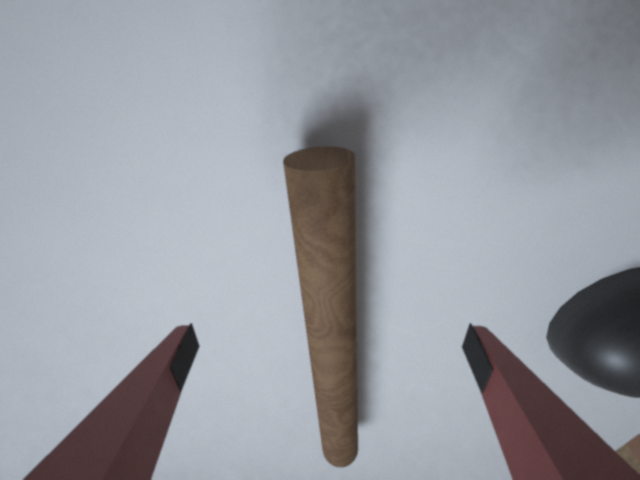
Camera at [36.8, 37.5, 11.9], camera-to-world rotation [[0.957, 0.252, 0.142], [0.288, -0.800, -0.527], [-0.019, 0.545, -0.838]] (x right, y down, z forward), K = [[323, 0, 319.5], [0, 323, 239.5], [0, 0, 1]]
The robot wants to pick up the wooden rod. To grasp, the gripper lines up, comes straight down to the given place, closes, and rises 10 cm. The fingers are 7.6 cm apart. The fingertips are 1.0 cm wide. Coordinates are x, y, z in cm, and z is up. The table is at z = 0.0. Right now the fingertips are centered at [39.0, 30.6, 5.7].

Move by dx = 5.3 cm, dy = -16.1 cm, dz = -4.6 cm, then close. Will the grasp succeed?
No

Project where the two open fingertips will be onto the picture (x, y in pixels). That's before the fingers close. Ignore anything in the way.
[277, 448] and [387, 449]

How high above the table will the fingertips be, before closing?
1.1 cm

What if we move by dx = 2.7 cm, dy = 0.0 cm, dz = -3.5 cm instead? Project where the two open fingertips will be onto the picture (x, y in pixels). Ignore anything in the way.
[296, 277] and [494, 276]

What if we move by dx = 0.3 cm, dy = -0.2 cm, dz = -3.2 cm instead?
[232, 271] and [437, 270]

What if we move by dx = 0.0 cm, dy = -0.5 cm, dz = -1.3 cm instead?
[208, 314] and [442, 314]

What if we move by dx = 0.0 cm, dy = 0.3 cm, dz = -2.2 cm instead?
[219, 277] and [446, 276]

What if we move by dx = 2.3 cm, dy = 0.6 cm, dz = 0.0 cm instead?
[279, 336] and [549, 337]

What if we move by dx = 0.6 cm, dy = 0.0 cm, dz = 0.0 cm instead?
[218, 339] and [485, 339]
